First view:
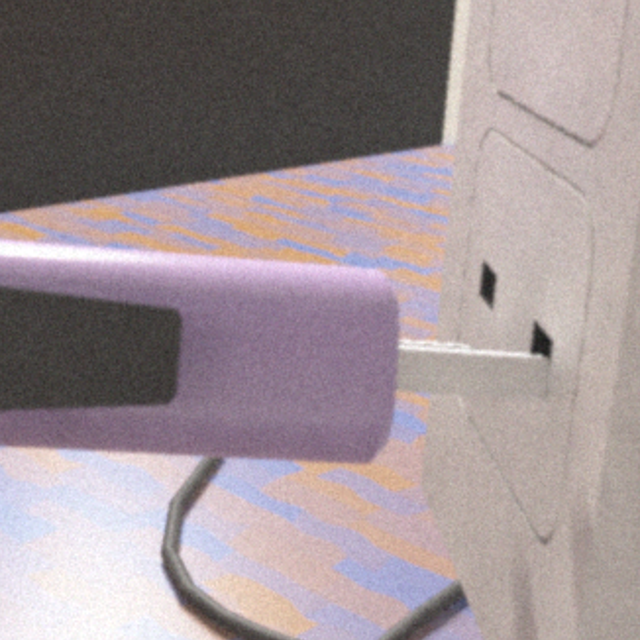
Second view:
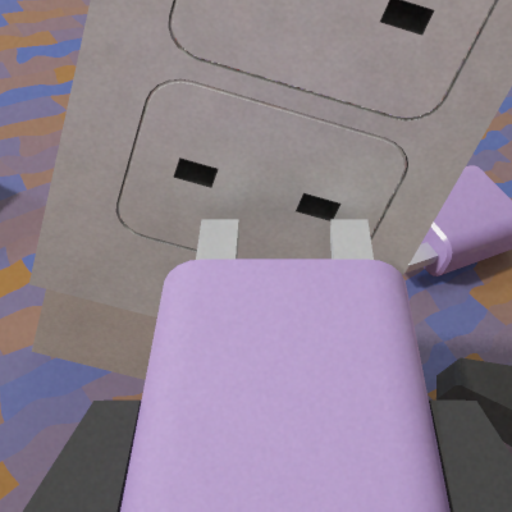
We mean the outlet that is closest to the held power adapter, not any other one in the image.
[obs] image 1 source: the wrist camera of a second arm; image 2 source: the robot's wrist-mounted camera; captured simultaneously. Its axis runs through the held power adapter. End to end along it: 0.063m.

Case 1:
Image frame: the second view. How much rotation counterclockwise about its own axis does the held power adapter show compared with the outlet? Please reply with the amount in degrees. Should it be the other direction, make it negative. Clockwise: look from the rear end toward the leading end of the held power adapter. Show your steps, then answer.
Across its leading end, its midline runs from (202, 226) to (366, 226)
Matched to the outlet, that would run from (205, 206) to (361, 245)
So it's rolled about 18° counterclockwise
Final answer: 18
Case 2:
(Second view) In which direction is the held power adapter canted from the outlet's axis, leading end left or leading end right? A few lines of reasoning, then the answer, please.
Leading end at (284, 226)
30 mm back along its center line: (284, 381)
If it were straight, that would be at (273, 386)
The difference has a component of 10.8 px right
At about 7.36 px/mm, that's 10.8 / 7.36 = 1.5 mm
Its rear end leans asin(1.5 / 30) = 3° that way, so its leading end points left
Final answer: Left
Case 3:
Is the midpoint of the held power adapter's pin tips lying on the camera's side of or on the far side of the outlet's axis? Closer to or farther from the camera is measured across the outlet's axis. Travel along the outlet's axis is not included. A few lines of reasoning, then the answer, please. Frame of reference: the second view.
The second view: leading end at (284, 226), outlet at (257, 190)
The first view: leading end at (501, 369), outlet at (512, 315)
Let g be the gap along the axis, d the offset away from the second view's camera, and s the offset to the right in the second view
s ≈ 5.2 mm
In the second view it looks 5.4 mm out along the axis: 0.67 g + 0.74 d - 0.02 s = 5.4
In the first view it looks 1.0 mm out along the axis: 0.96 g + 0.02 d - 0.28 s = 1.0
Solving: g = 2.4 mm, d = 5.2 mm
Final answer: Far side
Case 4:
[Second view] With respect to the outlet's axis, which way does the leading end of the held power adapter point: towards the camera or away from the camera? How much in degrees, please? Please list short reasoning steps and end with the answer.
If it were straight, the held power adapter would be seen about 44° from end-on
It's seen about 42° from end-on
Its rear end leans 44 - 42 = 2° towards the camera, so its leading end points away from the camera
Final answer: Away, 2°
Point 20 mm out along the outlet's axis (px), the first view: (331, 309)
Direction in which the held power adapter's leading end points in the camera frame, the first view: [0.98, 0.08, 0.18]
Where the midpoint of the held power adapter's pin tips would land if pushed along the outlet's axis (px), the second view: (285, 216)
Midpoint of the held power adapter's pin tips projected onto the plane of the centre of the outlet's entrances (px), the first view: (523, 370)
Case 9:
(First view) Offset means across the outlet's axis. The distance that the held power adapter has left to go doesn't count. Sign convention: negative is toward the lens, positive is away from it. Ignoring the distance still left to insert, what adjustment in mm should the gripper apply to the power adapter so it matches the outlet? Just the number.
4.6
